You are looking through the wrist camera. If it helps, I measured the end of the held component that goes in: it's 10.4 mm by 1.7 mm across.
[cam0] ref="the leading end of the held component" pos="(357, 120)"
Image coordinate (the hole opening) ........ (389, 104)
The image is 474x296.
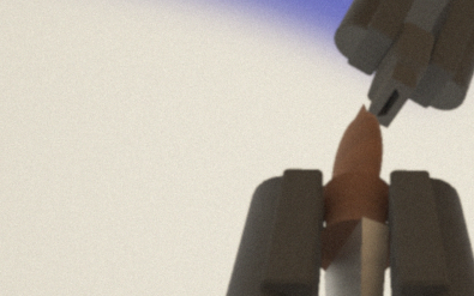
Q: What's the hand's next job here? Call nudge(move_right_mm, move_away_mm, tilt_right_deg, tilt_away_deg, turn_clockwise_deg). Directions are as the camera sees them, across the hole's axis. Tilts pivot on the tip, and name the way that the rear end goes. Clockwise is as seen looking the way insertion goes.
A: nudge(6.2, 1.3, -11, 10, -1)
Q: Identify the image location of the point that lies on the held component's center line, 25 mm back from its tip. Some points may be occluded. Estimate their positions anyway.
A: (356, 187)
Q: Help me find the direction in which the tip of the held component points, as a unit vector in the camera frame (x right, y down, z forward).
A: [0.01, -0.61, 0.79]
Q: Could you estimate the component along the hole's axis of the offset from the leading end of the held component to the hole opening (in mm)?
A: 10.8
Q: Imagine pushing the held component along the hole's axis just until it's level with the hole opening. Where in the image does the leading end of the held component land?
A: (366, 92)
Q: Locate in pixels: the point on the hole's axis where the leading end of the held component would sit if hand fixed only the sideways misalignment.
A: (380, 132)
